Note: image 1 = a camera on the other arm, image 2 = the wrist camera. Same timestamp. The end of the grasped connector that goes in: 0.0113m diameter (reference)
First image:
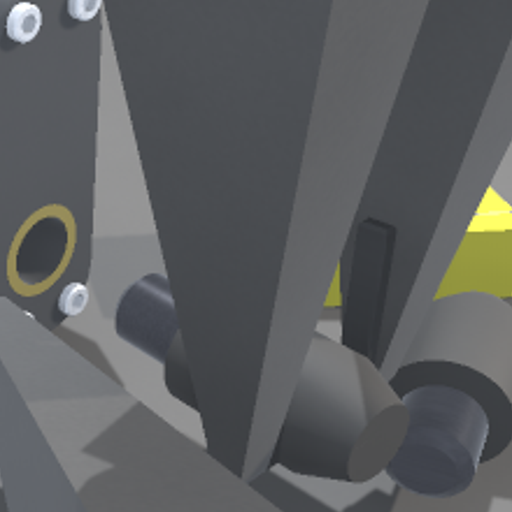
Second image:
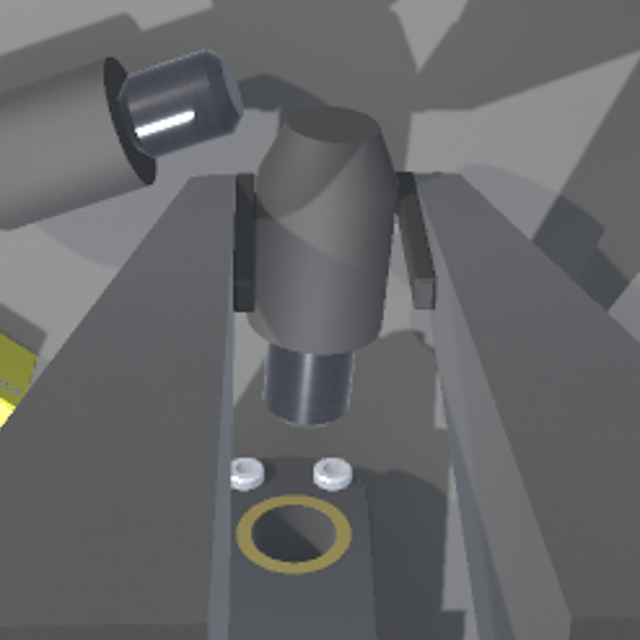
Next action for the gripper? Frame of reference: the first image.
Tilt the grasped connector's rear end 4.2° up in the image and 2.8° away from the camera, pivoting on its tip. Move the grasped connector 1 mm up in the image and 1 mm away from the camera. Then slide it straight in.
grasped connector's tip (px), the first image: (134, 302)
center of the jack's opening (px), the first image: (41, 250)
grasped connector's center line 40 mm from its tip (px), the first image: (373, 440)
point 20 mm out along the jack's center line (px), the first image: (142, 297)
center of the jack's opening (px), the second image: (293, 533)
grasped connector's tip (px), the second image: (305, 410)
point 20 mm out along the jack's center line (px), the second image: (293, 411)
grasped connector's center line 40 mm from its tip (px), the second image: (332, 129)
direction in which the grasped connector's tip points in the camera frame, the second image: [-0.08, 0.92, 0.39]
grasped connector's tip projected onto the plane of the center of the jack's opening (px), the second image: (304, 531)
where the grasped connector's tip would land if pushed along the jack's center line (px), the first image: (35, 255)
